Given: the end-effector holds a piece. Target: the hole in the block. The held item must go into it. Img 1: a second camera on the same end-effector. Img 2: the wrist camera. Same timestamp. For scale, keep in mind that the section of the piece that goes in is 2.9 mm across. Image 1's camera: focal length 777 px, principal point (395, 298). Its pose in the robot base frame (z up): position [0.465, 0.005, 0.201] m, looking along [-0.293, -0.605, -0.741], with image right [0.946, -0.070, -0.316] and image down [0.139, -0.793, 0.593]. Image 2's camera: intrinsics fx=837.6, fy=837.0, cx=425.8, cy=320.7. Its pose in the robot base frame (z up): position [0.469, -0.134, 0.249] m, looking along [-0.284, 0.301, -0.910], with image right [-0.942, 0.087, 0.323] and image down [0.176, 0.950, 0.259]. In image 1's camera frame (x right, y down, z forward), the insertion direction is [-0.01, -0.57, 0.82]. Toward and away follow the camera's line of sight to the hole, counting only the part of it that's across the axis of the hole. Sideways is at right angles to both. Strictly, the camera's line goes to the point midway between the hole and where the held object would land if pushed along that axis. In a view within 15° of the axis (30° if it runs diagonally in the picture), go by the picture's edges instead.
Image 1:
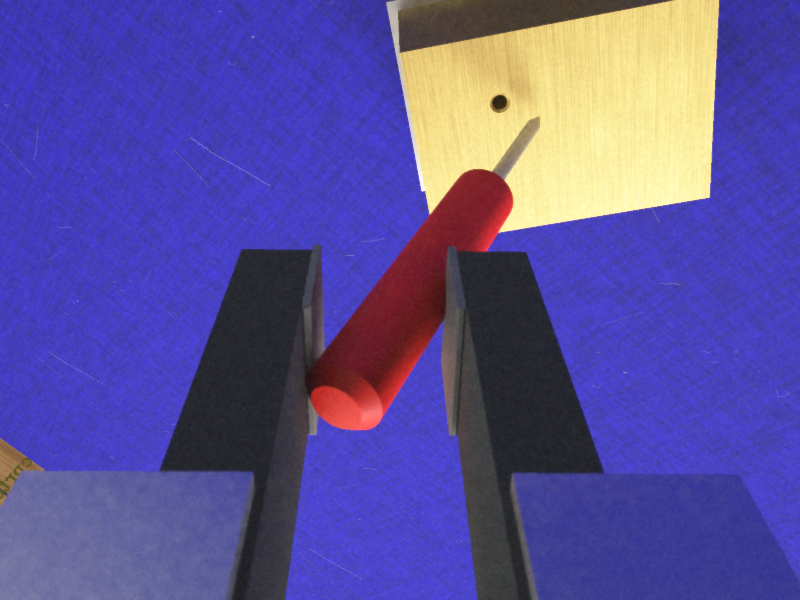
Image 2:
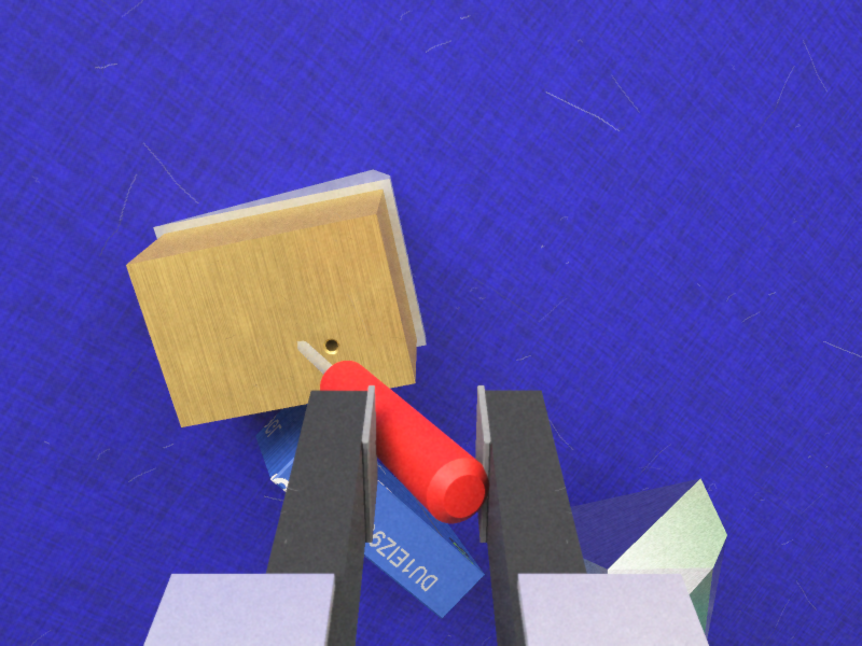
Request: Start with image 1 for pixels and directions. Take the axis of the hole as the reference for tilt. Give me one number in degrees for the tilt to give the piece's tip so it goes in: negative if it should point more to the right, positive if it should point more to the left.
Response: +24.2°

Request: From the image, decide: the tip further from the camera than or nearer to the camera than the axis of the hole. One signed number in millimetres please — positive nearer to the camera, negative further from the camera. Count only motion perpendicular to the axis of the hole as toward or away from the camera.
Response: -5

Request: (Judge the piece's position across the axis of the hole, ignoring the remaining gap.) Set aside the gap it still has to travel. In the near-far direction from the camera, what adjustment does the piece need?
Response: Move it nearer the camera.

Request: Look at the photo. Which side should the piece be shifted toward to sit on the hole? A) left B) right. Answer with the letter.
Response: A
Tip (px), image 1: (539, 117)
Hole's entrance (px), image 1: (500, 103)
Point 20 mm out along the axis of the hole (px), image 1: (512, 141)
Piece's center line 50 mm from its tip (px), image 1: (454, 238)
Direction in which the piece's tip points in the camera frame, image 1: [0.41, -0.57, 0.71]
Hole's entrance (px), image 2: (331, 346)
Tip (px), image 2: (297, 341)
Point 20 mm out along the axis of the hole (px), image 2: (322, 377)
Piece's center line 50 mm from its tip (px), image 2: (368, 407)
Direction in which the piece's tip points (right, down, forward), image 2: [-0.42, -0.24, 0.87]
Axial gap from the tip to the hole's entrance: 2 mm
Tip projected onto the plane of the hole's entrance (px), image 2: (299, 338)
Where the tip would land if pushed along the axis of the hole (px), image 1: (537, 113)
